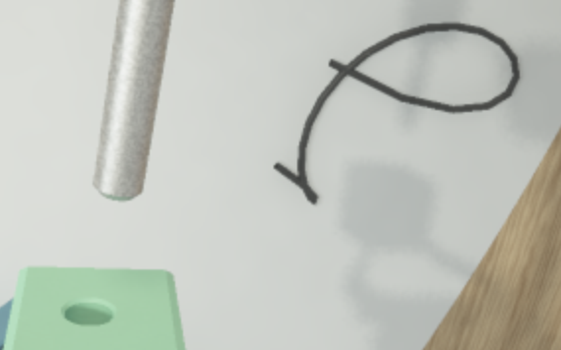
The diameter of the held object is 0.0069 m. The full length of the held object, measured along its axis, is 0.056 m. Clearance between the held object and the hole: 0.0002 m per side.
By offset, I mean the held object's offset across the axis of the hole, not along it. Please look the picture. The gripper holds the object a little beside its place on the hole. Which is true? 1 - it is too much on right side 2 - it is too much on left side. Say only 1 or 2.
1
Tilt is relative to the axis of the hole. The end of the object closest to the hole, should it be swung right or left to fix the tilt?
It should be swung right.
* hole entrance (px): (89, 311)
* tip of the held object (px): (116, 194)
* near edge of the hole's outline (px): (88, 323)
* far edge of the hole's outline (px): (89, 299)
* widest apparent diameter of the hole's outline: 49 px
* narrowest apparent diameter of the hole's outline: 24 px
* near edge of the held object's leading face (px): (116, 200)
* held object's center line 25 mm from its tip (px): (144, 14)
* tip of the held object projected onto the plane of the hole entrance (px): (112, 311)
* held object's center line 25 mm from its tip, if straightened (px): (122, 11)
